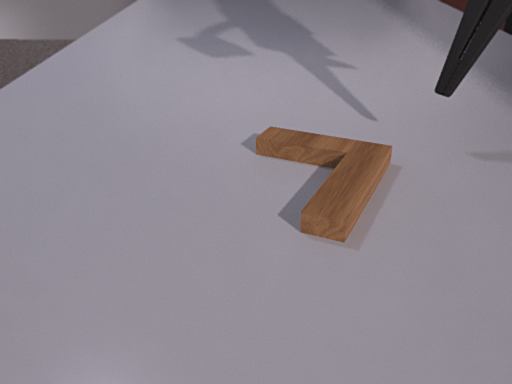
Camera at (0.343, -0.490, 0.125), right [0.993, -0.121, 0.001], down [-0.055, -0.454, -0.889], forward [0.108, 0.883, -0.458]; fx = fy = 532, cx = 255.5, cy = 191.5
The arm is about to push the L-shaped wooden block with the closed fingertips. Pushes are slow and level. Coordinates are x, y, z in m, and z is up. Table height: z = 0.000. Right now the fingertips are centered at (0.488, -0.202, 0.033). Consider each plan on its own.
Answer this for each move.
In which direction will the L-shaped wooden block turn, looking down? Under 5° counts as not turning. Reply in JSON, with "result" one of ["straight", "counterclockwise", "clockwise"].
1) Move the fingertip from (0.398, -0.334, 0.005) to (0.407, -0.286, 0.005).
{"result": "straight"}
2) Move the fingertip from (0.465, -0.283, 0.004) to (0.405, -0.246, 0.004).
{"result": "clockwise"}
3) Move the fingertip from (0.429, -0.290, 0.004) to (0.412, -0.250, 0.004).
{"result": "clockwise"}
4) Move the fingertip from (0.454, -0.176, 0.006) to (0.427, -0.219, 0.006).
{"result": "straight"}
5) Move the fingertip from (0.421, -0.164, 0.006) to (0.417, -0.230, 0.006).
{"result": "straight"}
